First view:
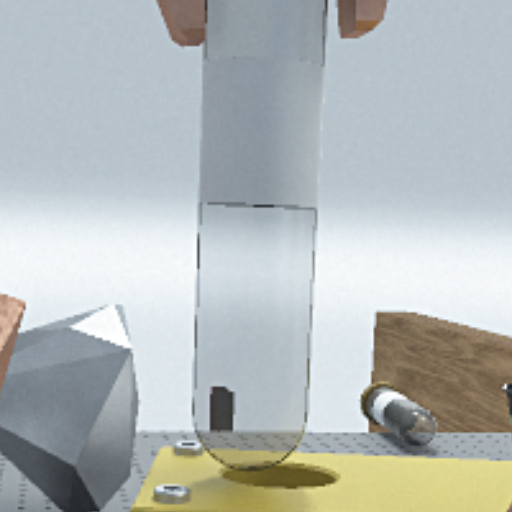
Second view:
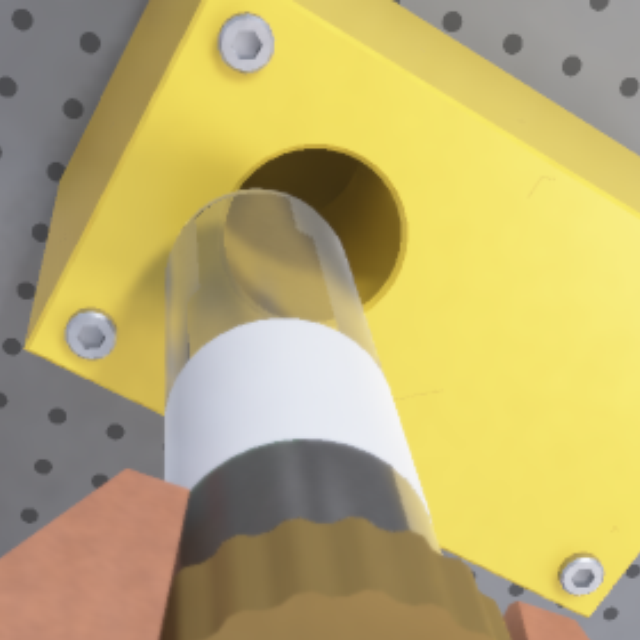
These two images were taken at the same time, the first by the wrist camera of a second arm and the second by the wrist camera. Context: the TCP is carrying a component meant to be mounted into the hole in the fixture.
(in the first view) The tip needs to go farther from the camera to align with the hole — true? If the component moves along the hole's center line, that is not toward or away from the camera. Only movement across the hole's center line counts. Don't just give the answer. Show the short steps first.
The first view: tip at (247, 469), hole at (279, 474)
The second view: tip at (253, 254), hole at (313, 240)
Let g be the gap along the axis, d the offset away from the first view's camera, and s the offset to the right in the first view
s ≈ -5.2 mm
In the first view it looks 0.6 mm out along the axis: 0.98 g + 0.21 d = 0.6
In the second view it looks -0.3 mm out along the axis: 0.33 g - 0.66 d + 0.67 s = -0.3
Solving: g = 1.5 mm, d = -4.1 mm
Answer: yes
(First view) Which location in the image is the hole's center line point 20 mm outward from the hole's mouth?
(284, 353)
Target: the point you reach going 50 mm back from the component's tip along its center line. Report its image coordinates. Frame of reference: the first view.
(260, 151)
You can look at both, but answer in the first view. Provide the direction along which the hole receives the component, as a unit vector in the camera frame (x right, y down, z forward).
[-0.04, 0.99, 0.16]
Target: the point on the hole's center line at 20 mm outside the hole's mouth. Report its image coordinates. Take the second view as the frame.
(332, 309)
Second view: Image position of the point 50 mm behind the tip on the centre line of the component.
(287, 475)
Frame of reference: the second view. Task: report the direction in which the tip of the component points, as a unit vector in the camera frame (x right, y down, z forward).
[-0.10, -0.53, 0.84]
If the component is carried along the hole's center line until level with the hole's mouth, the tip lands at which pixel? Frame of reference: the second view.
(252, 249)
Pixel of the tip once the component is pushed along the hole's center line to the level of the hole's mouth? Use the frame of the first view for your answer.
(247, 478)
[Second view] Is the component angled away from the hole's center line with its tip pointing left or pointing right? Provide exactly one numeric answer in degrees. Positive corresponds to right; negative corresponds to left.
0
